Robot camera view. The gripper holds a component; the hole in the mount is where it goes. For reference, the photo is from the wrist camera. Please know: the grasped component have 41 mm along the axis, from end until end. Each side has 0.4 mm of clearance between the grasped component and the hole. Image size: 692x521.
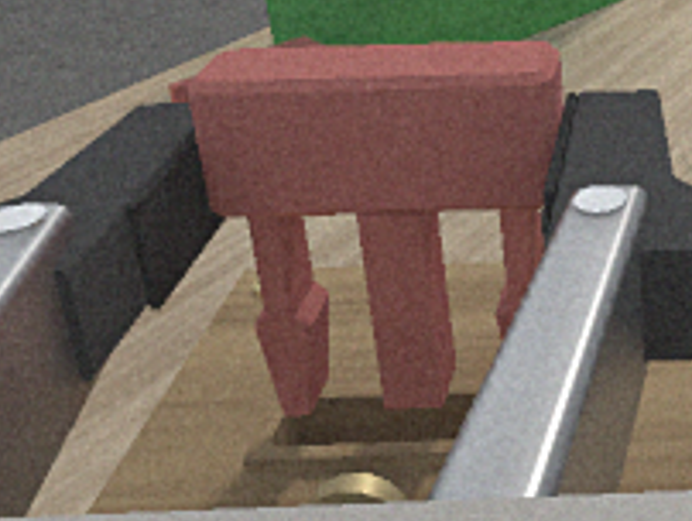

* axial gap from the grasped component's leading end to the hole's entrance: 0.39 cm
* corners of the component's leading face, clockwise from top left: [302, 373], [554, 363], [546, 406], [281, 416]
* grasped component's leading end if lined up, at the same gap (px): [421, 389]
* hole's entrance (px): [425, 416]

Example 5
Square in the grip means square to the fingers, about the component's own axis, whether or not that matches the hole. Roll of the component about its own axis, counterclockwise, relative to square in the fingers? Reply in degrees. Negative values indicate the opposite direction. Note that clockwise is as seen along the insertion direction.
0
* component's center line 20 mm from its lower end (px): [401, 239]
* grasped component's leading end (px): [421, 389]
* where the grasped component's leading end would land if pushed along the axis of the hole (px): [425, 416]

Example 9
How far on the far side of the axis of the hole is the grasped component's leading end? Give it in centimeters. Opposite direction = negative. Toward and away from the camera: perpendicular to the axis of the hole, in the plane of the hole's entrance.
0.00
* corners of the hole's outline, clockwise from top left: [291, 398], [573, 388], [566, 435], [267, 447]
